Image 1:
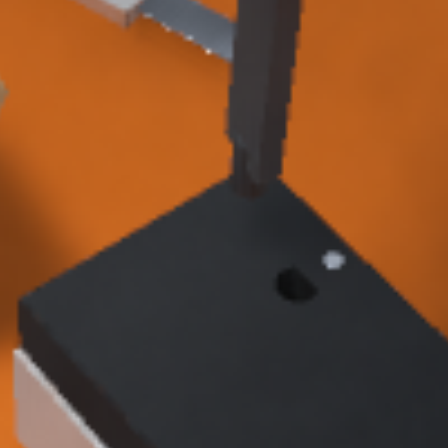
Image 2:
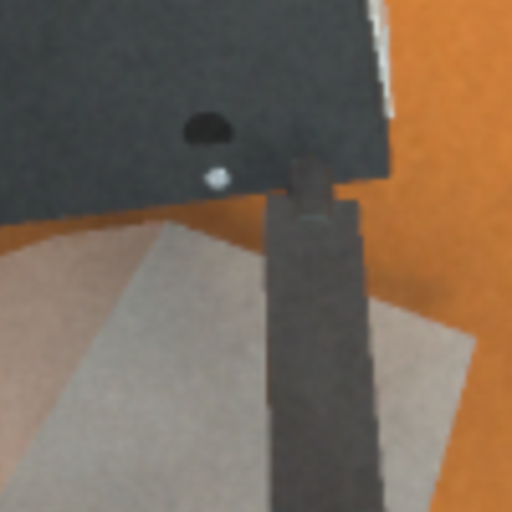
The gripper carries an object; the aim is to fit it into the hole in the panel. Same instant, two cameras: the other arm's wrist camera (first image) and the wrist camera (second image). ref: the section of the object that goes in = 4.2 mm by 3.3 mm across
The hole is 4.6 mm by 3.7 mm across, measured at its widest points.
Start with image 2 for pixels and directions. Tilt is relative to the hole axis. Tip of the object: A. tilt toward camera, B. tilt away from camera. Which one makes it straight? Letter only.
B

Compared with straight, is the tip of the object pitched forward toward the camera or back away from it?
The tip is pitched forward toward the camera.

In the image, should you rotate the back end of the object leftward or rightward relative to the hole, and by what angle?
Leftward, 1.9°

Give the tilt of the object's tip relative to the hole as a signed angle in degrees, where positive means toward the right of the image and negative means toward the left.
-1.9°

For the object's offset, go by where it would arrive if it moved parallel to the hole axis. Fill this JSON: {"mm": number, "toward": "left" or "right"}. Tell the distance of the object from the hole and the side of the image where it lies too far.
{"mm": 9, "toward": "right"}

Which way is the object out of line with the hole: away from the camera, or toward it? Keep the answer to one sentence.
It is out of line toward the camera.

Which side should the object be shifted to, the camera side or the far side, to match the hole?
The far side, 1 mm.
